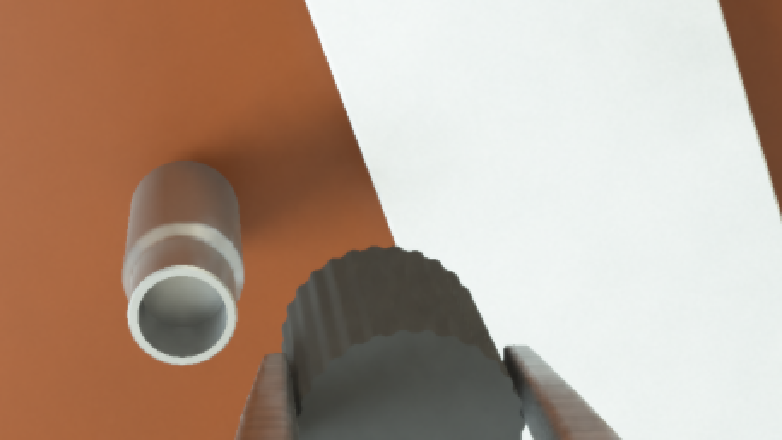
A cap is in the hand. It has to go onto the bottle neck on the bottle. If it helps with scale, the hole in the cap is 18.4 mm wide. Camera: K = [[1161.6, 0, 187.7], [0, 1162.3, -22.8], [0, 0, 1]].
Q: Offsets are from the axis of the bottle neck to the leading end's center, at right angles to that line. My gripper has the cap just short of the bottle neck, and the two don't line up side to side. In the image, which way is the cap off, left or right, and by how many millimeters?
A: Right, 26.3 mm

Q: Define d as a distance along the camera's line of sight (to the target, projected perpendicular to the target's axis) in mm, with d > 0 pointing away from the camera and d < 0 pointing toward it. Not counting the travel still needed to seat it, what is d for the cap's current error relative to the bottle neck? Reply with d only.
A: -15.4

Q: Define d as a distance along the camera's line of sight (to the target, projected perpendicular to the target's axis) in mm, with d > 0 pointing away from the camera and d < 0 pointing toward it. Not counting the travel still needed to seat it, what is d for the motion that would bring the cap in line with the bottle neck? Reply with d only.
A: 15.4
